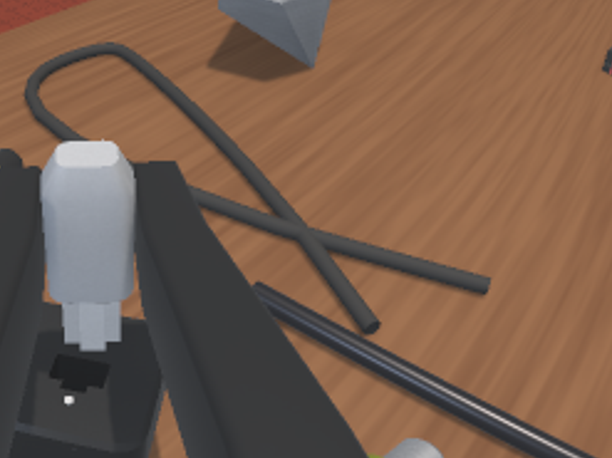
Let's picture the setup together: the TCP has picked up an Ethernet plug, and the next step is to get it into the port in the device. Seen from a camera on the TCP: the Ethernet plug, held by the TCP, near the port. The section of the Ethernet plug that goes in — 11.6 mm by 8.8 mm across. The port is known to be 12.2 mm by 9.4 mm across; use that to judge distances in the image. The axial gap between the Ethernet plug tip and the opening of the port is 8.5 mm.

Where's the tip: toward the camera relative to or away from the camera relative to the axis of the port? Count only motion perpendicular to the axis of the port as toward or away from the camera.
away
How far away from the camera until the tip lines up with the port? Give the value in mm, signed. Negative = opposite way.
-4.1
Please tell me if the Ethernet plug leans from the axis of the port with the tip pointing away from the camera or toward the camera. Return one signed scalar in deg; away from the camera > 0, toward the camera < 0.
1
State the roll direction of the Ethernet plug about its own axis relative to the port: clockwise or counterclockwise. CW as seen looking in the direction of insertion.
counterclockwise
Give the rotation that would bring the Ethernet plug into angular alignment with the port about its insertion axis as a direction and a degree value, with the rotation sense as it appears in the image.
clockwise 16 deg
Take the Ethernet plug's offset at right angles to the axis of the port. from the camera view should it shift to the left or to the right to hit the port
to the left
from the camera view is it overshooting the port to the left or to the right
to the right
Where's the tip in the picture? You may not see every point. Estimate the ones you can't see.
[92, 331]
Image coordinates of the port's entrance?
[79, 370]
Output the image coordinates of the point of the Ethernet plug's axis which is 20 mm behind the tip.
[90, 265]
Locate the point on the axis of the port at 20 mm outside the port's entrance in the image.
[78, 308]
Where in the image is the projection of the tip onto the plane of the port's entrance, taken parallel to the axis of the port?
[92, 356]
